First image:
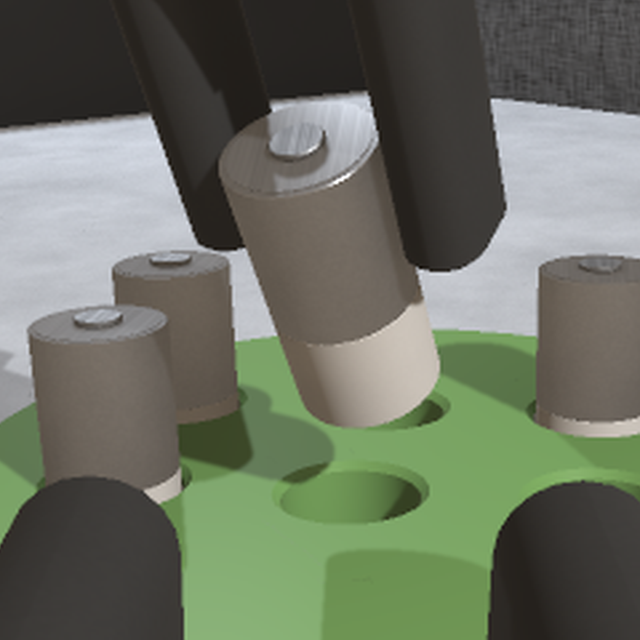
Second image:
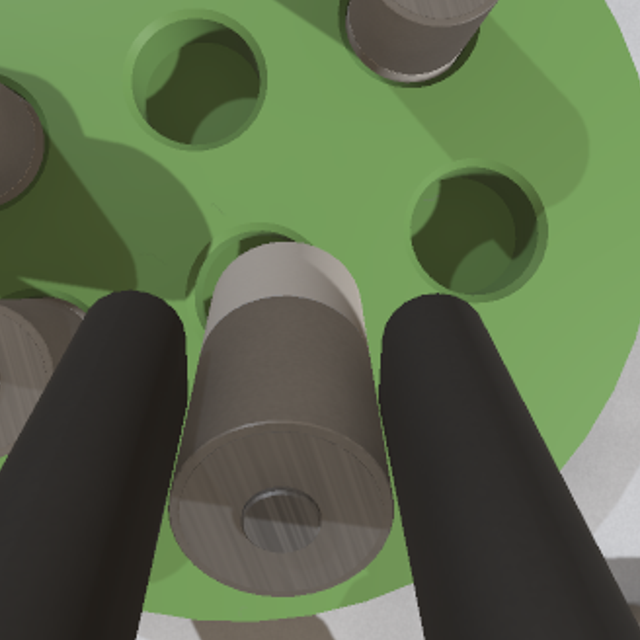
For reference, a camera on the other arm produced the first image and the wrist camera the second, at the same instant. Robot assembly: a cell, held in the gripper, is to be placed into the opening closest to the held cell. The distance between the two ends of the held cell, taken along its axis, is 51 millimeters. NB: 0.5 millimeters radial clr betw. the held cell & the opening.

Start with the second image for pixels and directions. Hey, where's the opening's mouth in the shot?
(259, 295)
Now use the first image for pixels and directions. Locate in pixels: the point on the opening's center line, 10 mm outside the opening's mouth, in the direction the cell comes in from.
(349, 441)
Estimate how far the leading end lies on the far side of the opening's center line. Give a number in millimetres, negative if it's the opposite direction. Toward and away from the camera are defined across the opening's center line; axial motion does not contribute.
-4.4
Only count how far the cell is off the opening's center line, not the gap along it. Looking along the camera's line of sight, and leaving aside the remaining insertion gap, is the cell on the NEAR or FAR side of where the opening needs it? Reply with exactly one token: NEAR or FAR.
NEAR
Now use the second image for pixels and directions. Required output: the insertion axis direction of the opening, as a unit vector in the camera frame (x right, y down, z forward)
[-0.02, 0.06, 1.00]
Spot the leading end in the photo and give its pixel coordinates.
(286, 309)
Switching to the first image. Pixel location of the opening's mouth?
(350, 490)
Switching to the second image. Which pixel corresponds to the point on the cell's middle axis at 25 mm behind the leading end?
(284, 391)
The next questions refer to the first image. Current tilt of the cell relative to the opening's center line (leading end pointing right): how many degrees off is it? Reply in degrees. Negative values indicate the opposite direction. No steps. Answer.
11.8
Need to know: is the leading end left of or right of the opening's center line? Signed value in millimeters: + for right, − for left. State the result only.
4.1
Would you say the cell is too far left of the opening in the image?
No
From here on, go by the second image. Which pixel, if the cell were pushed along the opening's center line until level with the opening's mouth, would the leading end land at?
(286, 305)
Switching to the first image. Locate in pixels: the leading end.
(369, 377)
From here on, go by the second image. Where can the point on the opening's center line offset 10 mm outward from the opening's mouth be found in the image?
(257, 296)
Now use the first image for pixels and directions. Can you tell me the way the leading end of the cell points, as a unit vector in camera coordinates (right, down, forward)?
[0.22, 0.70, 0.68]
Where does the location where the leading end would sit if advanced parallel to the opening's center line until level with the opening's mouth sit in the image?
(372, 499)
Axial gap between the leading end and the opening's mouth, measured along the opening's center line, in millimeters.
24.1 mm
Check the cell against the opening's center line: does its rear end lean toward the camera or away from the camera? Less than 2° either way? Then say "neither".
Toward
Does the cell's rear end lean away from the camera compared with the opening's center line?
No
